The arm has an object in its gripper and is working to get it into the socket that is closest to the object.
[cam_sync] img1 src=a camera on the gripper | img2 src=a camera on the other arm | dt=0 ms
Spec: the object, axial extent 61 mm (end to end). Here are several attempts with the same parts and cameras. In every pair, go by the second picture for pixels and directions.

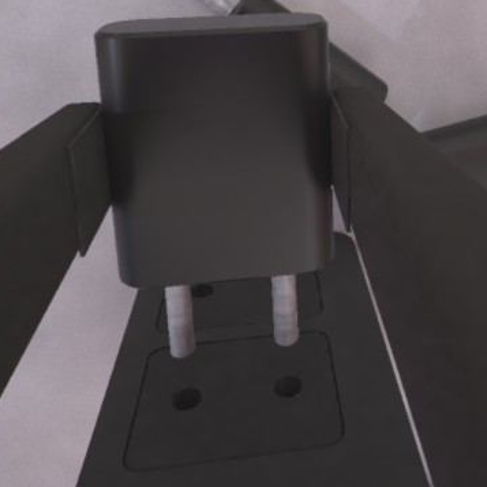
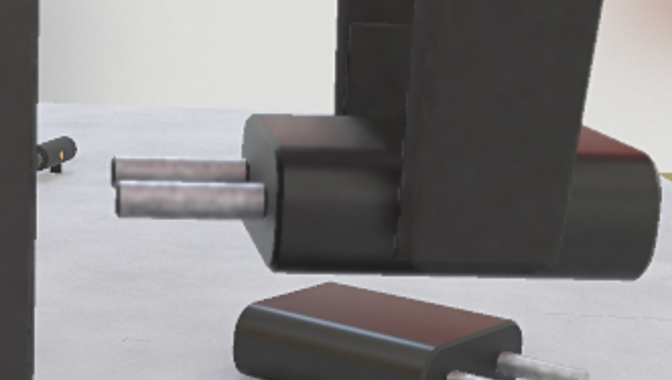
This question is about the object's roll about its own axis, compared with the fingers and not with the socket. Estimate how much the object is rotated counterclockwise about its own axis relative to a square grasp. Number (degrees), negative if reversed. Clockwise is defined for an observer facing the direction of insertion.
0

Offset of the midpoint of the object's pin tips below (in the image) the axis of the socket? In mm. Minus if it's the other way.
0.0

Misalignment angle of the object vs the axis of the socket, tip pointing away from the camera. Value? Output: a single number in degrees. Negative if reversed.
0

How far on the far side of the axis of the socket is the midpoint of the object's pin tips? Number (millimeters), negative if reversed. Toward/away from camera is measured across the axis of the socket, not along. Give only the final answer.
0.0

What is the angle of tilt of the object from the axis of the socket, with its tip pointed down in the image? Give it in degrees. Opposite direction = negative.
0

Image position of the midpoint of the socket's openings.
(34, 183)

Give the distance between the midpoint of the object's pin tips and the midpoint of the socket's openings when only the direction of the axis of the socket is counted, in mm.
9.7 mm

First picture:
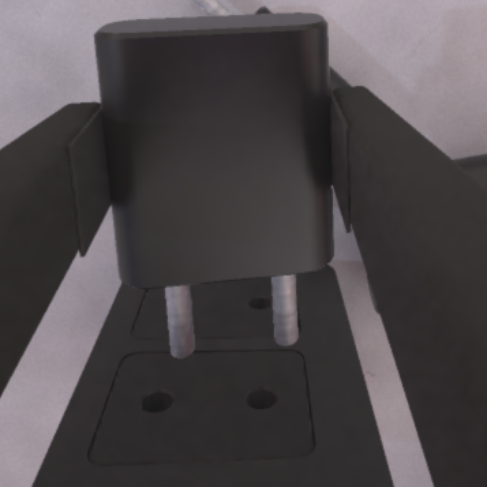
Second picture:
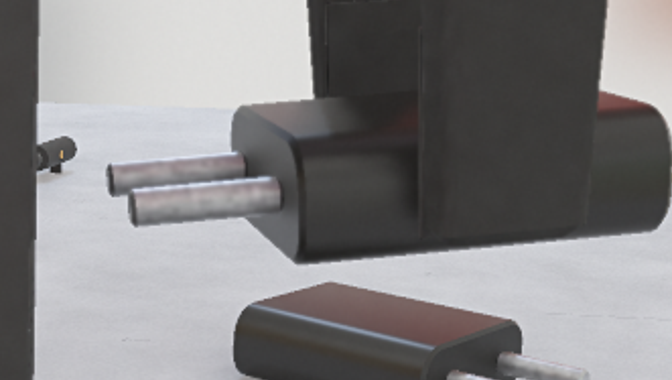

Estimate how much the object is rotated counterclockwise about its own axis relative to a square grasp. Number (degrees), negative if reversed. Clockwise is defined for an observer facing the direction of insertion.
0

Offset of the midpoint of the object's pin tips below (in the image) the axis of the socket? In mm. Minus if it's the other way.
1.0

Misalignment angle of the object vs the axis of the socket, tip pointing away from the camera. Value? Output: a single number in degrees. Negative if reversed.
-5

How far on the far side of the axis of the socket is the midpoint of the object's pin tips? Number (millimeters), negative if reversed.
-4.0

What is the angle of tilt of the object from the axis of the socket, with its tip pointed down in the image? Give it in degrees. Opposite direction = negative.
6

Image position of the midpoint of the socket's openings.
(34, 183)

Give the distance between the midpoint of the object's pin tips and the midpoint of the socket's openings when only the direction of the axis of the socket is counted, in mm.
10.2 mm

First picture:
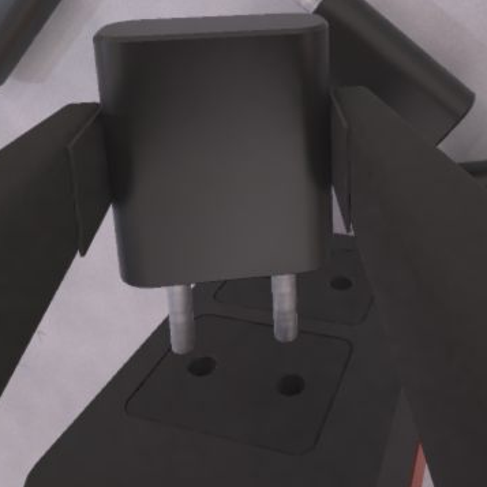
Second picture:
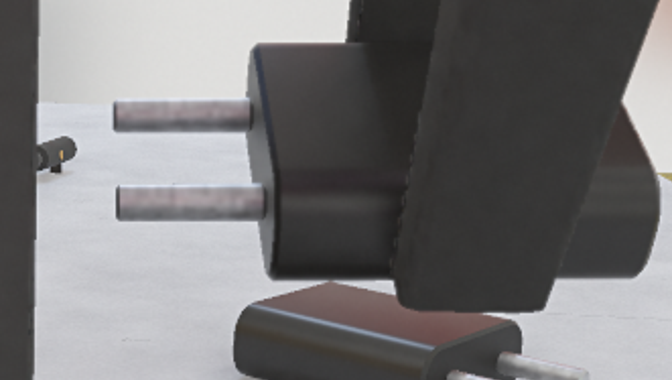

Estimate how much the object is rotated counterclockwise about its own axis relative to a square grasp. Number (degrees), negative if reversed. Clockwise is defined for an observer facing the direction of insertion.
0

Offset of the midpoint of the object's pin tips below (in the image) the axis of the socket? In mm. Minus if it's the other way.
-3.3

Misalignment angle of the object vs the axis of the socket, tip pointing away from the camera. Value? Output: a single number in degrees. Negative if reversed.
1

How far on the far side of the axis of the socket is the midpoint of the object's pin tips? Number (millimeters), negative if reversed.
-0.7

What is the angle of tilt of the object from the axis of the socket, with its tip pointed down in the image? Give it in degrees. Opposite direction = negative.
2

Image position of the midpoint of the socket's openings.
(34, 183)

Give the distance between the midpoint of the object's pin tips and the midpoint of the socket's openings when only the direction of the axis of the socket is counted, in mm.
9.7 mm
